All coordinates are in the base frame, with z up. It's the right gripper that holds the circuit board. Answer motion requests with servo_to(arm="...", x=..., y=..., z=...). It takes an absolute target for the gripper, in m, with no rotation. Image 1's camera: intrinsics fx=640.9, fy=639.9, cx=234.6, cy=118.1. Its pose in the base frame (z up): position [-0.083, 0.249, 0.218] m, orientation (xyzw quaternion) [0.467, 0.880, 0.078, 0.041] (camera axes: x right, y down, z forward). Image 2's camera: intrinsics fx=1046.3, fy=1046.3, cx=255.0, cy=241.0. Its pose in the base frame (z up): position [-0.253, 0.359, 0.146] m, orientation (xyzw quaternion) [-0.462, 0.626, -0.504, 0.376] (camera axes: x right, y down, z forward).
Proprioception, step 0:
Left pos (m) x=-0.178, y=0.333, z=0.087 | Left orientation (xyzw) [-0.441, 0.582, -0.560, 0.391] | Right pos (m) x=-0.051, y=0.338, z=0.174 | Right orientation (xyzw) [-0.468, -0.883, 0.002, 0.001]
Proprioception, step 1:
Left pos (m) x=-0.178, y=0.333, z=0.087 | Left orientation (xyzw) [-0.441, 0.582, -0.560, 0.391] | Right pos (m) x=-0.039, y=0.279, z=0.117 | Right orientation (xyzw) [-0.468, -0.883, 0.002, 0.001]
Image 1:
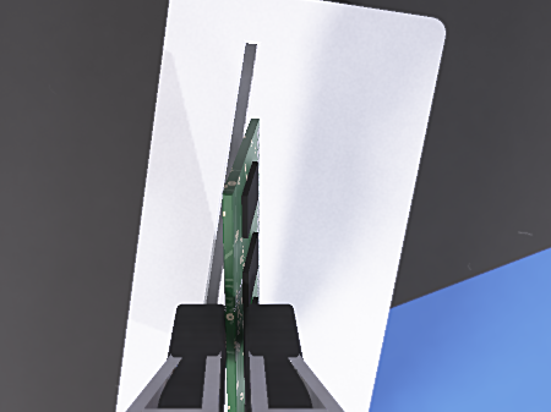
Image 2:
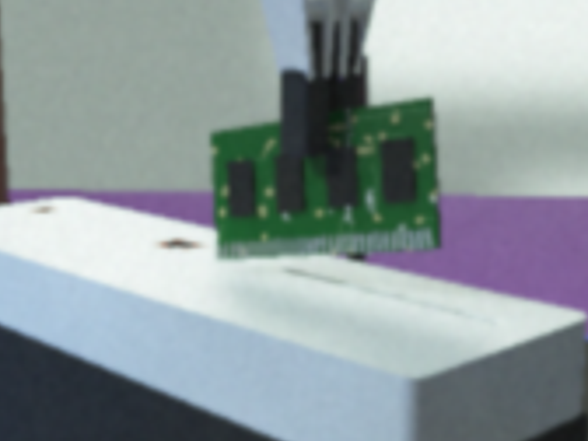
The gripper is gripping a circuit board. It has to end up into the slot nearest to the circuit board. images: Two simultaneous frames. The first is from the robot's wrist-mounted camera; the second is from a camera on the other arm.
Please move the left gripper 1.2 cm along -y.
servo_to(arm="left", x=-0.178, y=0.321, z=0.087)
